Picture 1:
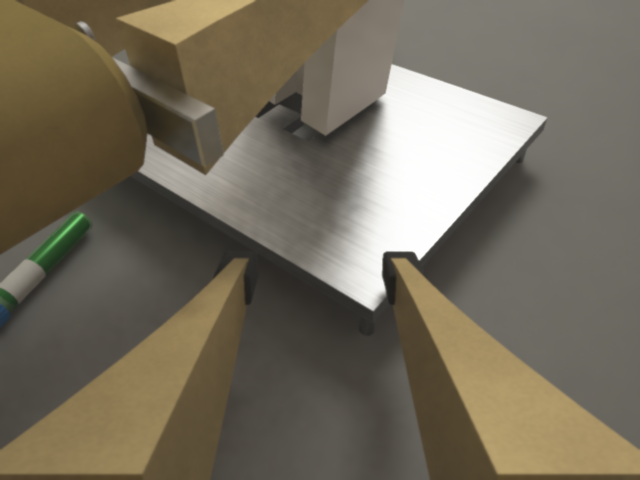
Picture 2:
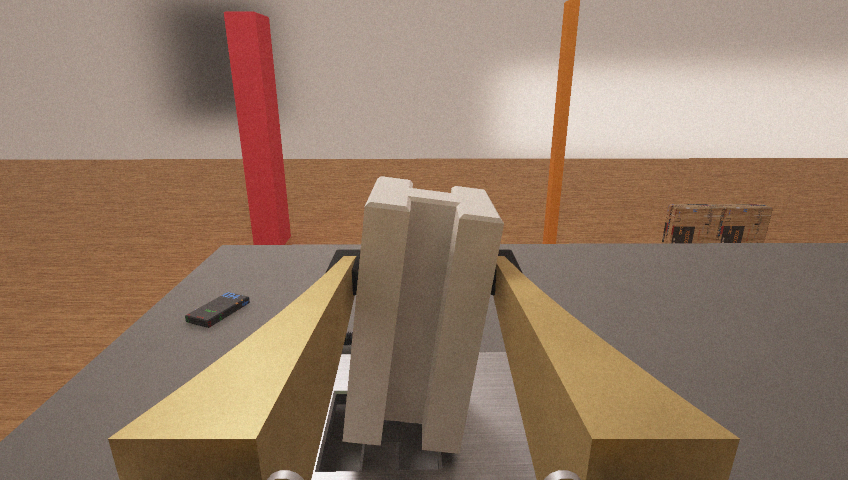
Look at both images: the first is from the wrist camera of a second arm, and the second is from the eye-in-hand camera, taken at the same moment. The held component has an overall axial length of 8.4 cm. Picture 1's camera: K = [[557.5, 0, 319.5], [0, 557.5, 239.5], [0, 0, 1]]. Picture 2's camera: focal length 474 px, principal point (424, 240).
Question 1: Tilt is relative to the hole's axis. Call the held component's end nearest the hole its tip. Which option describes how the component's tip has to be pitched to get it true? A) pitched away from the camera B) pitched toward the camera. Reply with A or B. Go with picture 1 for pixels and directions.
B
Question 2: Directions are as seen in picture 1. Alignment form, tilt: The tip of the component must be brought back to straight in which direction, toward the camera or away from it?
The tip must be brought back 4° toward the camera.
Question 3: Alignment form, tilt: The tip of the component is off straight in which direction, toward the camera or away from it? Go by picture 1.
The tip is off straight by 4° away from the camera.
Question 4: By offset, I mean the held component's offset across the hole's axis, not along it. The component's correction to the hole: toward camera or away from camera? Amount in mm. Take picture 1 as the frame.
Away from camera, 3.2 mm.
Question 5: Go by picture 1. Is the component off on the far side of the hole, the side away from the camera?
No
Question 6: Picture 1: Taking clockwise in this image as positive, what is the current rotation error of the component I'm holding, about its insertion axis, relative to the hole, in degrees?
+2°
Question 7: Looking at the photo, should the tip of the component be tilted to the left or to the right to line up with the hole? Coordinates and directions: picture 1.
To the right.
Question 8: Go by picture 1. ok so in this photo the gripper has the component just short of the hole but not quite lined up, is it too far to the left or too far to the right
too far to the right
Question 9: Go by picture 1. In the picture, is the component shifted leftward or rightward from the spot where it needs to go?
It's shifted rightward.
